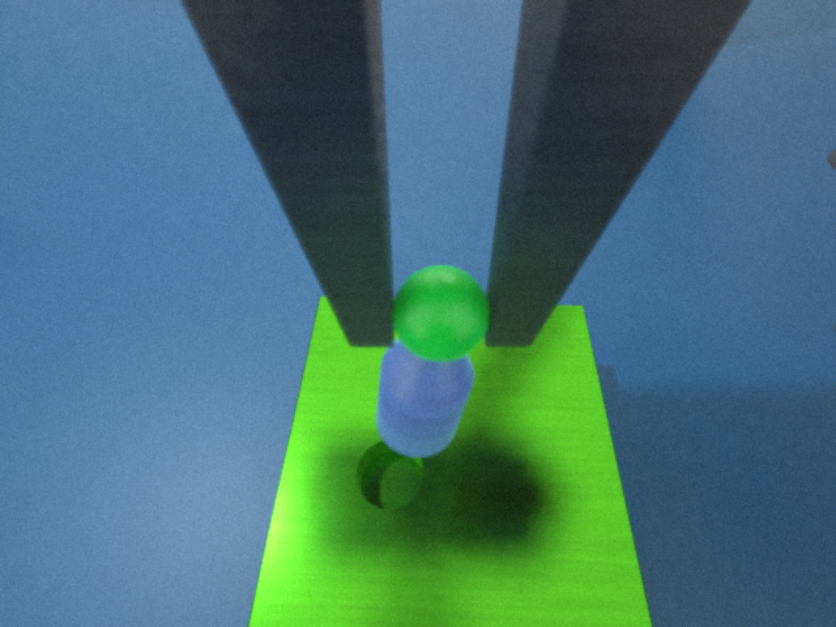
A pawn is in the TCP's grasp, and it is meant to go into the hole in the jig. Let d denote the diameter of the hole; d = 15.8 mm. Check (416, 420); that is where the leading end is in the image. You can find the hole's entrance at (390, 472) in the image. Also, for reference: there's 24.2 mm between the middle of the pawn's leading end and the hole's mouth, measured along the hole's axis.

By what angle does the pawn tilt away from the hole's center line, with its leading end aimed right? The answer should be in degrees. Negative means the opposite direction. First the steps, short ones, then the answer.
Leading end at (416, 420)
30 mm back along its center line: (440, 312)
If it were straight, that would be at (415, 339)
The difference has a component of 30.0 px right
At about 7.14 px/mm, that's 30.0 / 7.14 = 4.2 mm
Its rear end leans asin(4.2 / 30) = 8° that way, so its leading end points left
=> -8
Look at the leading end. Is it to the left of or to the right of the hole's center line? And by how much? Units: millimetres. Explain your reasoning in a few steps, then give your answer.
Leading end at (416, 420), hole at (390, 472)
Gap along the axis ≈ 24.2 mm
Pushed straight in, it lands at (416, 457)
Its miss has a component of 27.6 px right
Scale that way ≈ 4.23 px/mm
Offset = 27.6 / 4.23 = 6.5 mm
=> right, 6.5 mm
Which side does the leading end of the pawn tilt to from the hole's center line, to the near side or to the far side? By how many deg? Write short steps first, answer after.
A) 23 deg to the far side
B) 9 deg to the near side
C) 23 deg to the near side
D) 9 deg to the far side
Leading end at (416, 420)
30 mm back along its center line: (440, 312)
If it were straight, that would be at (415, 339)
The difference has a component of 26.9 px to the far side
At about 6.03 px/mm, that's 26.9 / 6.03 = 4.5 mm
Its rear end leans asin(4.5 / 30) = 9° that way, so its leading end points to the near side
=> B
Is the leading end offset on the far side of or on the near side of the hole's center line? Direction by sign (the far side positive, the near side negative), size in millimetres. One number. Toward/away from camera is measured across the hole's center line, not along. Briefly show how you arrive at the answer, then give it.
Leading end at (416, 420), hole at (390, 472)
Gap along the axis ≈ 24.2 mm
Pushed straight in, it lands at (416, 457)
Its miss has a component of 12.0 px to the far side
Scale that way ≈ 4.31 px/mm
Offset = 12.0 / 4.31 = 2.8 mm
=> 2.8
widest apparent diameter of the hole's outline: 70 px
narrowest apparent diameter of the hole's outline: 67 px
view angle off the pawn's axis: 31 deg
